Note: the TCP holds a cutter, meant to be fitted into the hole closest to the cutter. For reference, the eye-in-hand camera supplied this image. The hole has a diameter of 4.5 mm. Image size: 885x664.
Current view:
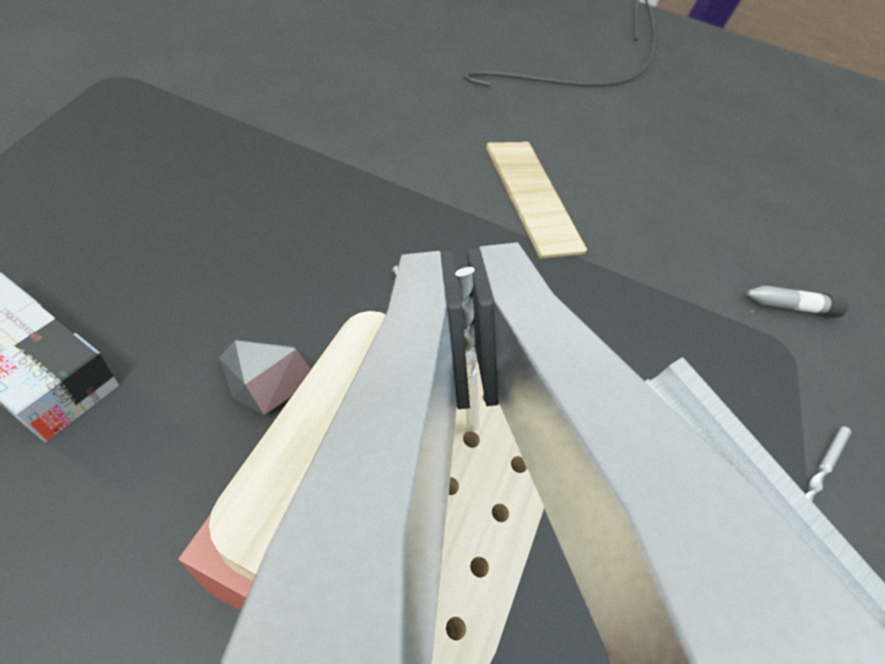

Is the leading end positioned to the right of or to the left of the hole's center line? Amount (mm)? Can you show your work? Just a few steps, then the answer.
Leading end at (472, 426), hole at (471, 439)
Gap along the axis ≈ 2.3 mm
Pushed straight in, it lands at (470, 429)
Its miss has a component of 0.6 px left
Scale that way ≈ 3.8 px/mm
Offset = 0.6 / 3.8 = 0.2 mm
=> 0.2 mm left

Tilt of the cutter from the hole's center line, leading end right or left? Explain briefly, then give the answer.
Leading end at (472, 426)
50 mm back along its center line: (466, 295)
If it were straight, that would be at (546, 317)
The difference has a component of 76.1 px left
At about 5.36 px/mm, that's 76.1 / 5.36 = 14.2 mm
Its top leans asin(14.2 / 50) = 16° that way, so its leading end points right
=> Right

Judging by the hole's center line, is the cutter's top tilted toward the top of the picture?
Yes

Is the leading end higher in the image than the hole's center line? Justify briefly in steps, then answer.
Leading end at (472, 426), hole at (471, 439)
Gap along the axis ≈ 2.3 mm
Pushed straight in, it lands at (470, 429)
Its miss has a component of 9.5 px toward the top of the picture
Scale that way ≈ 3.69 px/mm
Offset = 9.5 / 3.69 = 2.6 mm
=> Yes
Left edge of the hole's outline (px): (462, 438)
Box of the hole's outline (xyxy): [462, 431, 480, 447]
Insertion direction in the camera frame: [-0.22, 0.53, 0.82]
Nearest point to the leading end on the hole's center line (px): (473, 436)
